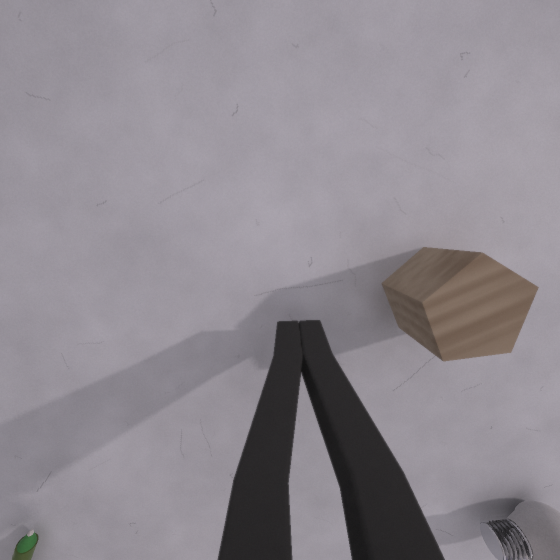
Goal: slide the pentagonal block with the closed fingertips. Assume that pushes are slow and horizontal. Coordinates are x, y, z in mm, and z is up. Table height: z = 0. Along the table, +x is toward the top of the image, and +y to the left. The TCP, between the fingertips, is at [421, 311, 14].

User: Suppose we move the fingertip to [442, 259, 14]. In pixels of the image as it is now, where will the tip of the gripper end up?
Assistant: [408, 288]

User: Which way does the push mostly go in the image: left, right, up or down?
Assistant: right

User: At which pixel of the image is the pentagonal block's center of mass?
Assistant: [447, 300]

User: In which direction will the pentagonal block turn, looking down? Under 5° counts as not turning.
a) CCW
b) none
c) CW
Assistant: c

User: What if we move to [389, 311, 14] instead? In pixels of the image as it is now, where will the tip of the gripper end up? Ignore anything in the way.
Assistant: [296, 389]

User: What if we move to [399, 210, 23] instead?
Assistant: [510, 381]
